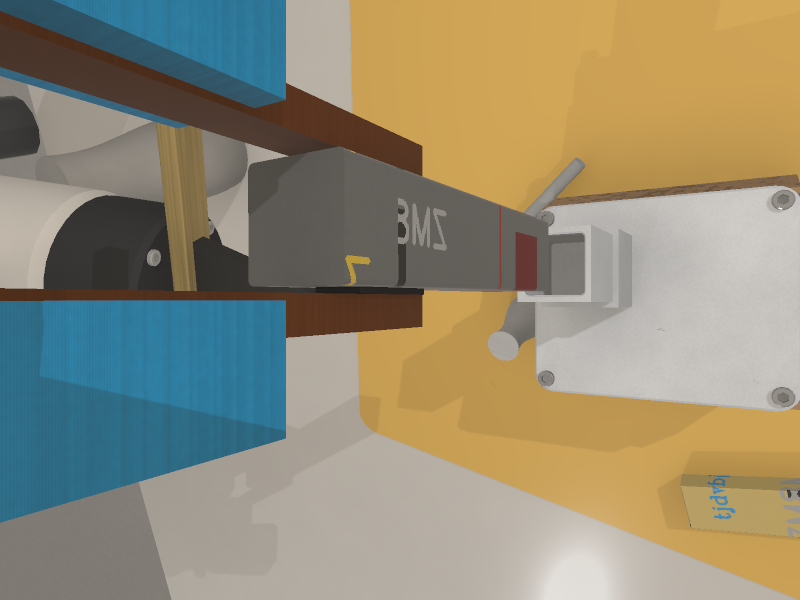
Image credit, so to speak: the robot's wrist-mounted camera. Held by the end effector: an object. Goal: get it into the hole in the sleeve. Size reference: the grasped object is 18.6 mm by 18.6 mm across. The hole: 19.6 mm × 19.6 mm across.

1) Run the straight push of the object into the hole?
Yes. It's lined up and straight, so slide it straight in.

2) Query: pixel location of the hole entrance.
[552, 264]

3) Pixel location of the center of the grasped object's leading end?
[515, 257]

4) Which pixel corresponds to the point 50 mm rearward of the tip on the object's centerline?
[421, 242]

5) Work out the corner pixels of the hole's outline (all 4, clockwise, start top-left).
[523, 236], [583, 232], [583, 295], [523, 295]

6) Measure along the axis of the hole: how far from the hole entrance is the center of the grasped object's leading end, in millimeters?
33 mm

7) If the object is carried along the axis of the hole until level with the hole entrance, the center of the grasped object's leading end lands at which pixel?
[552, 264]

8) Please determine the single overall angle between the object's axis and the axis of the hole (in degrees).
0 deg
